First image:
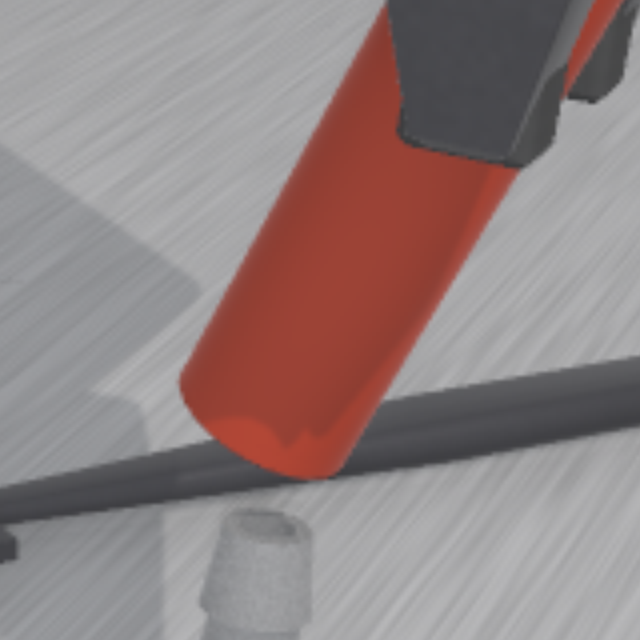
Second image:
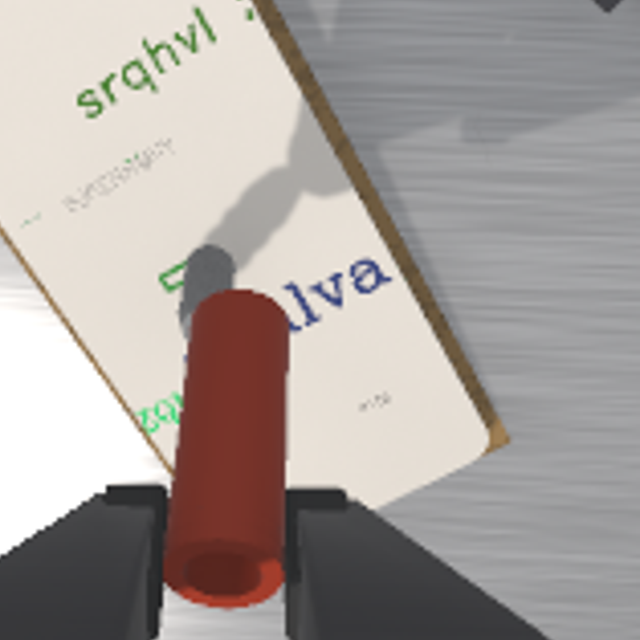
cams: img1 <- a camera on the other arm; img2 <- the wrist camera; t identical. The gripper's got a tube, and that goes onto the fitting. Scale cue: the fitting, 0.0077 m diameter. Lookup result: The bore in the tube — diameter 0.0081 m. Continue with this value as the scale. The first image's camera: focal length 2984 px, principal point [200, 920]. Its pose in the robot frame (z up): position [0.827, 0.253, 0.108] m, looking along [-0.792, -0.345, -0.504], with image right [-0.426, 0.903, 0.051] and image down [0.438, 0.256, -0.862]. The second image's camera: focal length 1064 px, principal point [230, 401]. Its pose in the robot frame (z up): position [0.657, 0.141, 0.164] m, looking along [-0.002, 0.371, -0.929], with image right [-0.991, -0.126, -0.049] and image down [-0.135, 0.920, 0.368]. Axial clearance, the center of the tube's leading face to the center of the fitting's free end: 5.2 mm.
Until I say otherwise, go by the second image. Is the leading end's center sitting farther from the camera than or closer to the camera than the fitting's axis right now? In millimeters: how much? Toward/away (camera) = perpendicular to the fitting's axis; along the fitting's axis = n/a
2.8 mm closer

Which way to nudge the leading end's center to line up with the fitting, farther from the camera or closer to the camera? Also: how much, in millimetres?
2.8 mm farther

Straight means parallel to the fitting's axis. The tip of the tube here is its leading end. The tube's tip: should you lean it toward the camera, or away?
away

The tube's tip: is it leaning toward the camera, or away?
toward

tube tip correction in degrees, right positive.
-2
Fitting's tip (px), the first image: [267, 526]
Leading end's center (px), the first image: [260, 422]
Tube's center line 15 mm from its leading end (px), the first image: [369, 233]
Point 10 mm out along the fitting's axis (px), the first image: [289, 379]
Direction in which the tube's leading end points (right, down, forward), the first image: [-0.44, 0.69, 0.57]
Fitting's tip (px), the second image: [205, 329]
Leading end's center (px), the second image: [240, 324]
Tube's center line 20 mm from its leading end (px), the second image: [231, 446]
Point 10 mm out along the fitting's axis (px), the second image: [202, 359]
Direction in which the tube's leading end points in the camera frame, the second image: [0.05, -0.72, 0.69]
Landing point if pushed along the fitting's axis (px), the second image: [240, 310]
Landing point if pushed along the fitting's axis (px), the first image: [249, 495]

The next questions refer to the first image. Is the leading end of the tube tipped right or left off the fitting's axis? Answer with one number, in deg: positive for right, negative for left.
-20

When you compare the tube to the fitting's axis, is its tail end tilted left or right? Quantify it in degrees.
20° right
